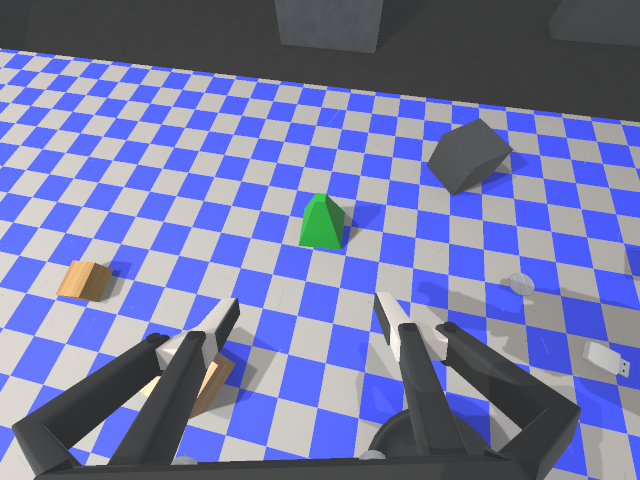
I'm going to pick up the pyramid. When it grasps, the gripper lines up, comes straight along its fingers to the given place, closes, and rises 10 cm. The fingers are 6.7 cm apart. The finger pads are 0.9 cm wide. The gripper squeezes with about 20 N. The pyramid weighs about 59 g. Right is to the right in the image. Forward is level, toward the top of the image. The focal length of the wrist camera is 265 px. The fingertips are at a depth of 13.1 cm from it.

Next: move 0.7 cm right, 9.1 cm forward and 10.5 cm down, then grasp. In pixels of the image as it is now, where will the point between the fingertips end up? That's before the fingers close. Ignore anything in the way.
(323, 230)

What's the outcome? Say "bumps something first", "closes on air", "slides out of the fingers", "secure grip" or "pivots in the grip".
closes on air

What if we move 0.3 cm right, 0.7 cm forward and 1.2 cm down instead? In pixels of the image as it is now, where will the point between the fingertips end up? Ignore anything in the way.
(314, 293)

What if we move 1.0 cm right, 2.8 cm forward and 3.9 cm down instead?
(326, 271)
